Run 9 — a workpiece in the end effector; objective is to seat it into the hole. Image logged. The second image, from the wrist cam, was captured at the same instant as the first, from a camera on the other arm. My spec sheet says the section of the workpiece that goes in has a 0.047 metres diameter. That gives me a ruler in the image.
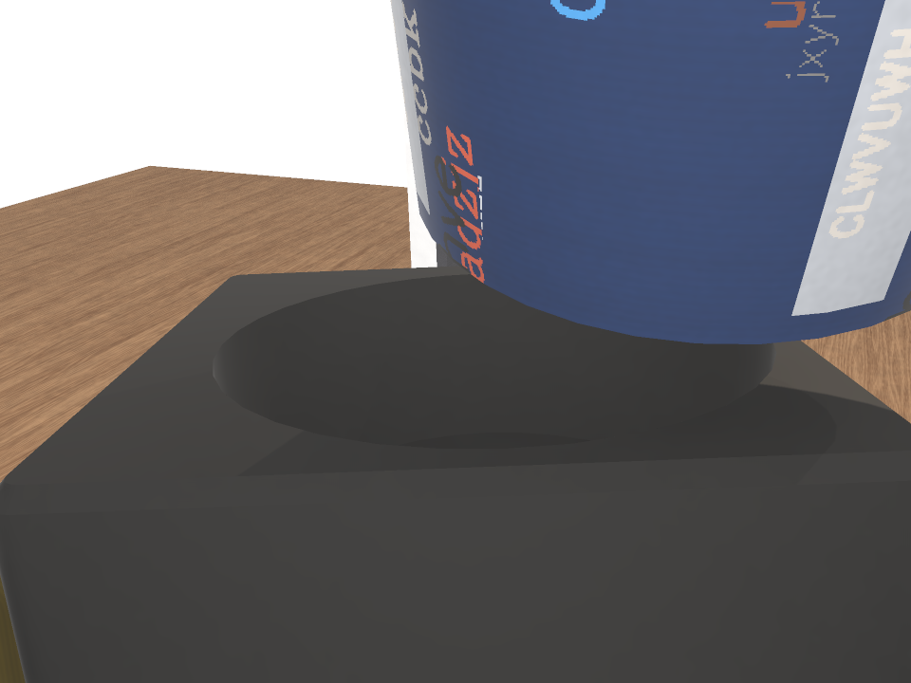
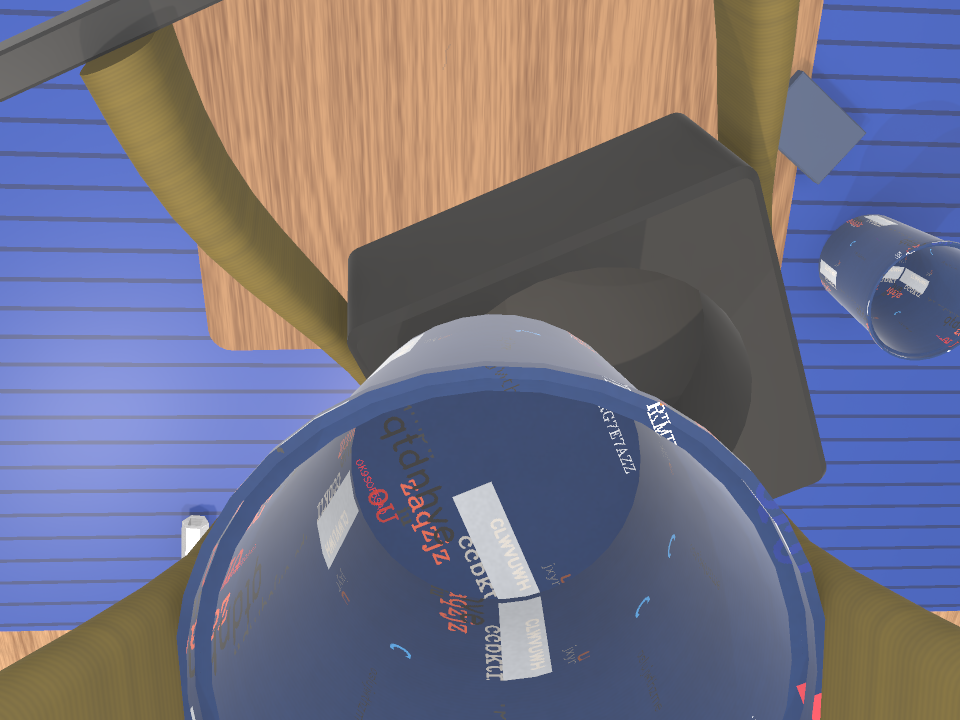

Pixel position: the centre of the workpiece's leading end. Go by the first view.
[678, 181]
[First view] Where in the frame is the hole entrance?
[490, 333]
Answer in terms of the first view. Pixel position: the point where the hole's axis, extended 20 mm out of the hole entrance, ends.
[484, 147]
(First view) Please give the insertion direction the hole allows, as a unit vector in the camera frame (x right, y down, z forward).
[0.04, 0.95, 0.30]
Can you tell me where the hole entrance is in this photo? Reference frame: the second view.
[592, 417]
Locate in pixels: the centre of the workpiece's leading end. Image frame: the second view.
[495, 462]
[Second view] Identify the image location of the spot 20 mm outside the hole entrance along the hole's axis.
[622, 487]
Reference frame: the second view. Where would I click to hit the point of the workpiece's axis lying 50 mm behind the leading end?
[499, 617]
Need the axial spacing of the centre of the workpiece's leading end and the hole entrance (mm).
17 mm
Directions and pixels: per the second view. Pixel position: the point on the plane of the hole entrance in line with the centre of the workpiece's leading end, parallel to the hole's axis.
[481, 402]
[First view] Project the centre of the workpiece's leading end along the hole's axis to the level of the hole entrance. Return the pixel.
[671, 363]
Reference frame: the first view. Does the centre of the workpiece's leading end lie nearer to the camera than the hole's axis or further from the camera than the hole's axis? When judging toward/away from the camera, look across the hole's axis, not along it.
nearer
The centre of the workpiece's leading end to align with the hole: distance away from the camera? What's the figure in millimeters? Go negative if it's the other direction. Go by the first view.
+10
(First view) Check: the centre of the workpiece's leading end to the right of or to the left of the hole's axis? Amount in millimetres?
right, 18 mm
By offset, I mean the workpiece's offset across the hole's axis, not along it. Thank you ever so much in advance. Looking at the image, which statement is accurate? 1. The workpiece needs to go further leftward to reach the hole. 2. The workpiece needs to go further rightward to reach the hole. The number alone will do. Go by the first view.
1
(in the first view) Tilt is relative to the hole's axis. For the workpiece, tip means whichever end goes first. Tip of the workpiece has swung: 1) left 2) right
1
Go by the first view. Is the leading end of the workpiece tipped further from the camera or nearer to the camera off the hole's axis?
further
